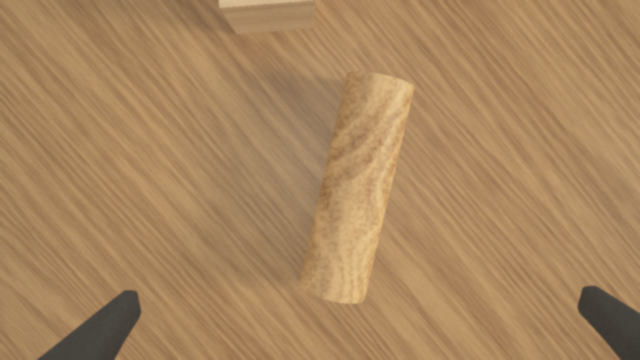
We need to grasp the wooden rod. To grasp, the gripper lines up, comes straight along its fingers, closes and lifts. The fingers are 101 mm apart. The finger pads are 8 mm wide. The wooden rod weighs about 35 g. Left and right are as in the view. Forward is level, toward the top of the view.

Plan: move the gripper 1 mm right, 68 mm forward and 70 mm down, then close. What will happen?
The fingers miss it, and close on air.

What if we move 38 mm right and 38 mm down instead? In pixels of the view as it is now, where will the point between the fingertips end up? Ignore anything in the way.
[469, 260]

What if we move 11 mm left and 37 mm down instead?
[313, 261]

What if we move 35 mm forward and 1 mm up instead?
[361, 146]

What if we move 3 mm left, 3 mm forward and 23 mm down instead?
[339, 261]
